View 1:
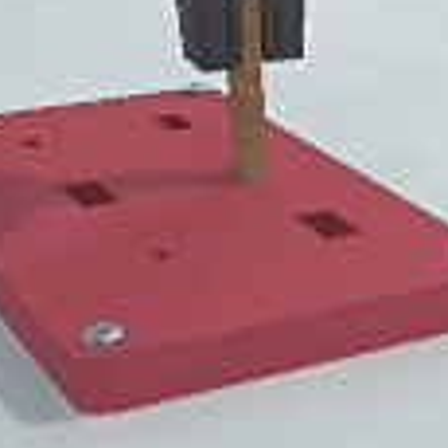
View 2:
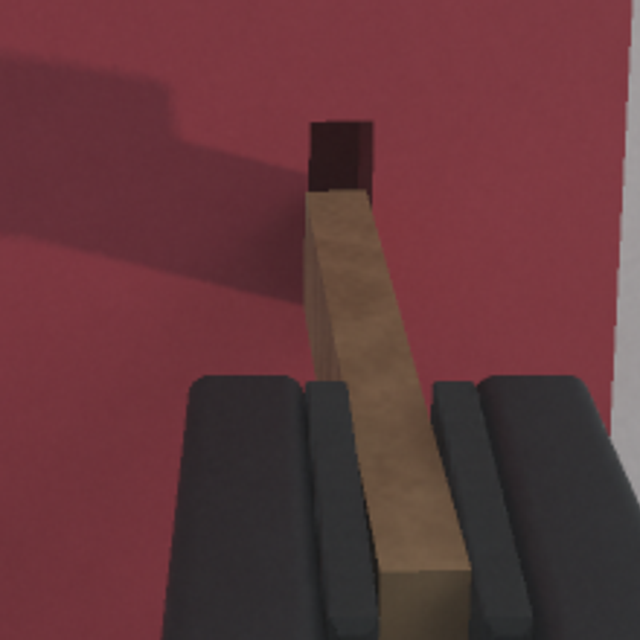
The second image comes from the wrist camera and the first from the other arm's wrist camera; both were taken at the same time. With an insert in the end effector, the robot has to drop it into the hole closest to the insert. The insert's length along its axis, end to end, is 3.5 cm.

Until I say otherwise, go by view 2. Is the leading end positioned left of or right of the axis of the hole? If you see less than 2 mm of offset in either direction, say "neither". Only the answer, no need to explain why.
neither
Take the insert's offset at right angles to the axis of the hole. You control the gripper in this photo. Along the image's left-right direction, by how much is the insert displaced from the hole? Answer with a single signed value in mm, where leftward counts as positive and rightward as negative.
+1.4 mm
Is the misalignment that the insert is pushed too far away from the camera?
Yes
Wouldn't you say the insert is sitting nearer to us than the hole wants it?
No
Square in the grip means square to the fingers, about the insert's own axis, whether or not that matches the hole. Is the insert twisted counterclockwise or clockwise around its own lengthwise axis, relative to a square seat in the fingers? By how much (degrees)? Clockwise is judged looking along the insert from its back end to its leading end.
0°
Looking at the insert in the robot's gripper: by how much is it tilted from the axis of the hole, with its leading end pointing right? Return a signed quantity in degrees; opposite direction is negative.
0
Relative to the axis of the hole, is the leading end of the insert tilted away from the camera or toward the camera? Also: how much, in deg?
Toward, 1°
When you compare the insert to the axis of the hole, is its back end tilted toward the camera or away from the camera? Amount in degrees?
Away, 1°
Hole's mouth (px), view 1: [243, 168]
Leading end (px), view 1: [250, 173]
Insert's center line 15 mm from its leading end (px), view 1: [245, 95]
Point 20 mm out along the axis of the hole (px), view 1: [235, 63]
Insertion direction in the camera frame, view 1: [-0.01, 0.91, 0.41]
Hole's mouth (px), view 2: [340, 182]
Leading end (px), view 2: [334, 249]
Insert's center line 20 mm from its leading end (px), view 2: [376, 442]
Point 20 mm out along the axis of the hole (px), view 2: [385, 355]
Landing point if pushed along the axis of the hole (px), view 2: [334, 247]
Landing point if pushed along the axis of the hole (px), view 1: [250, 174]
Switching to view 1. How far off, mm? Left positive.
-1.3 mm
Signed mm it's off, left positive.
-1.3 mm
